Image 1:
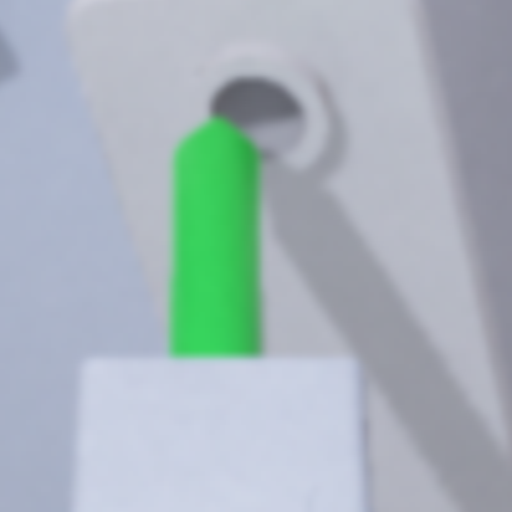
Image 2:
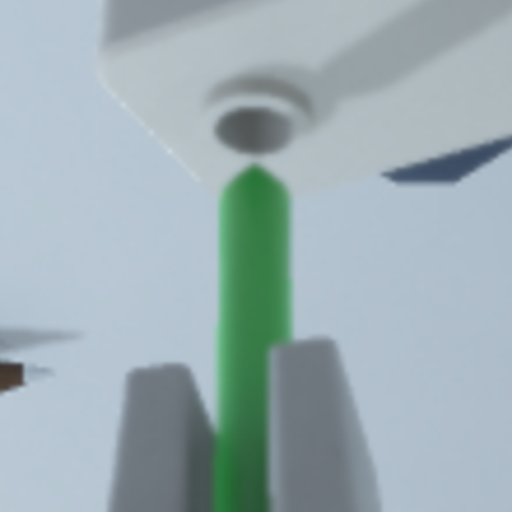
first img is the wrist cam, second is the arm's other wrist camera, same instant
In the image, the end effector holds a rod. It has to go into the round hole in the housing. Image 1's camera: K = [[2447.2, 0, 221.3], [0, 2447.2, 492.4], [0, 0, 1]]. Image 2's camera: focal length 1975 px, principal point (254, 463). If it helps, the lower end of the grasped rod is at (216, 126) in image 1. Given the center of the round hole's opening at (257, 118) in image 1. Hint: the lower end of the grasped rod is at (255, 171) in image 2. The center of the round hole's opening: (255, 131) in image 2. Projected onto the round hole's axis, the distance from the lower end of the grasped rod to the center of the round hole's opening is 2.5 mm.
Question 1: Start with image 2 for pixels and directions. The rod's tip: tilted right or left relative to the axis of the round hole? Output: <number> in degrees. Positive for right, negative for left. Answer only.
-2

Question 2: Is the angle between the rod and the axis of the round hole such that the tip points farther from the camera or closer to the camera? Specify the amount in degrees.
Farther, 15 deg

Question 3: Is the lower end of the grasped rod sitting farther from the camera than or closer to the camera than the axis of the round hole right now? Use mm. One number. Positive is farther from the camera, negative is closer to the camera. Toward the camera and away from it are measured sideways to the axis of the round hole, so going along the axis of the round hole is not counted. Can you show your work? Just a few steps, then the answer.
Image 2: tip at (255, 171), round hole at (255, 131)
Image 1: tip at (216, 126), round hole at (257, 118)
Let g be the gap along the axis, d the offset away from image 2's camera, and s the offset to the right in image 2
s ≈ 0.1 mm
In image 2 it looks 3.4 mm out along the axis: 0.81 g + 0.59 d = 3.4
In image 1 it looks -2.4 mm across the axis (right is positive): -1.0 d + 0.03 s = -2.4
Solving: g = 2.4 mm, d = 2.4 mm
Answer: 2.4

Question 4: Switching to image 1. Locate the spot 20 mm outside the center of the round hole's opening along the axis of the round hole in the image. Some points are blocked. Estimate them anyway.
(187, 290)

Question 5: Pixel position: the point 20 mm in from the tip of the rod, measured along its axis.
(216, 329)

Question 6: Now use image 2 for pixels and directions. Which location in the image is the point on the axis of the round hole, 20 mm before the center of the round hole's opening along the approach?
(246, 331)

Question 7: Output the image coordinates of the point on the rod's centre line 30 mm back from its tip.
(255, 427)

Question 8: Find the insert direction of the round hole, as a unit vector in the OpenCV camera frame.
[0.03, -0.89, 0.45]

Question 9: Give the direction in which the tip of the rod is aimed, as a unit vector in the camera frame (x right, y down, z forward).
[0.00, -0.75, 0.66]

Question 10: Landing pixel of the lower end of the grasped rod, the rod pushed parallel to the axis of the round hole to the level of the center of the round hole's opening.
(256, 148)

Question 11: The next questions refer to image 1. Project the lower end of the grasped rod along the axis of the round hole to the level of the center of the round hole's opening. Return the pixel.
(224, 107)
